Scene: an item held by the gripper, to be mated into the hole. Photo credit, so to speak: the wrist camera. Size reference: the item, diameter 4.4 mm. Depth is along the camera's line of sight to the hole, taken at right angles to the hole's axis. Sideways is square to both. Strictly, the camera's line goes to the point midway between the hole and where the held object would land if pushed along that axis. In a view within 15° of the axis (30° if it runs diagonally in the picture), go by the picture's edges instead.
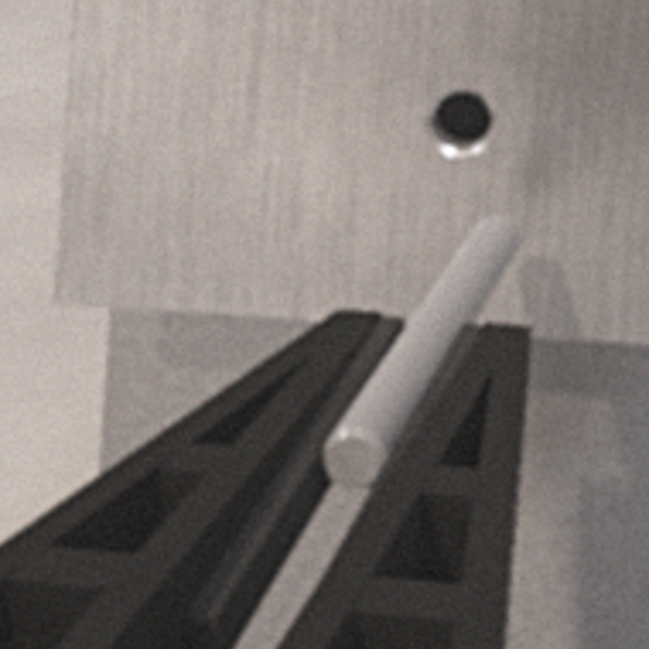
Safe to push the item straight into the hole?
Not yet. Swing the item's rear end 2.7° to the right and 2.5° toward the viewer, pivoting on its tip. Move the item 8 mm to the left and 4 mm toward the viewer. Then slide it straight in.
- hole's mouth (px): (460, 122)
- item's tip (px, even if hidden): (498, 237)
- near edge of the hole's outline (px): (476, 97)
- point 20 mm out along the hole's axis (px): (396, 213)
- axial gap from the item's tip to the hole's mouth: 7 mm
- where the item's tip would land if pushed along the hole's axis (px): (516, 203)
